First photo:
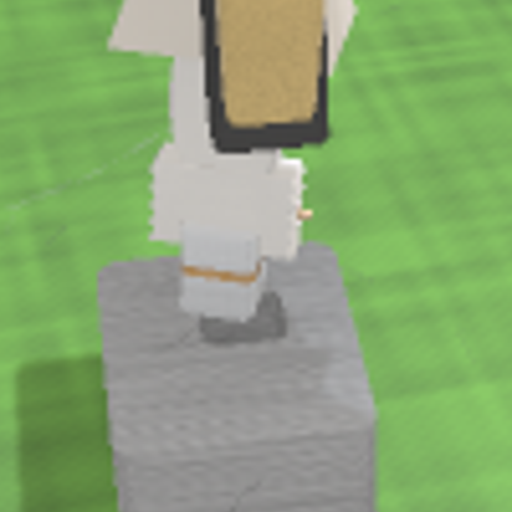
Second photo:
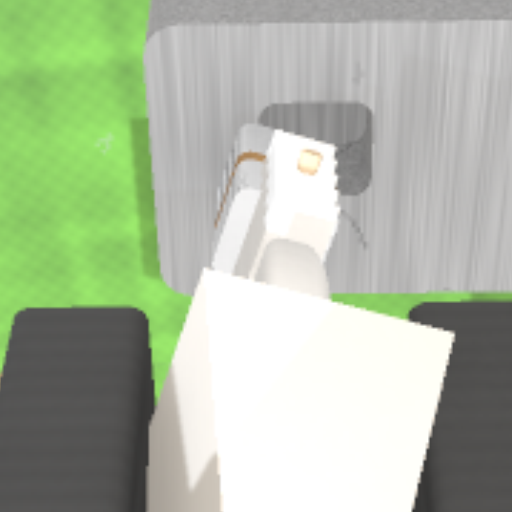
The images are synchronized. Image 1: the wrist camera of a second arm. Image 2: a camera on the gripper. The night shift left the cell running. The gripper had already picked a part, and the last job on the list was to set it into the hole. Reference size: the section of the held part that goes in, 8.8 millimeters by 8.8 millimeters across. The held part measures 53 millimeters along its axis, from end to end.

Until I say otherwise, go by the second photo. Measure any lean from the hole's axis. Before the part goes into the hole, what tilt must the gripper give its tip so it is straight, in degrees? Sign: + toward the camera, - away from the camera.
+5°

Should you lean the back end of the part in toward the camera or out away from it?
away

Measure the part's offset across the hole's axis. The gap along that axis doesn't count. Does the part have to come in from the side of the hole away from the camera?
Yes

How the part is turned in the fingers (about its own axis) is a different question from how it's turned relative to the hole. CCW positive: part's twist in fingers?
-18°

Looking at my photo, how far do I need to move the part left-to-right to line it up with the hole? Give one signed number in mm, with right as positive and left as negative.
+4 mm

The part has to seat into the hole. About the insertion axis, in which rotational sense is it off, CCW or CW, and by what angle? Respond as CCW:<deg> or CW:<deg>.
CW:18

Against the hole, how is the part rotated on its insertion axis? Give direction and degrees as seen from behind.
Clockwise 18°
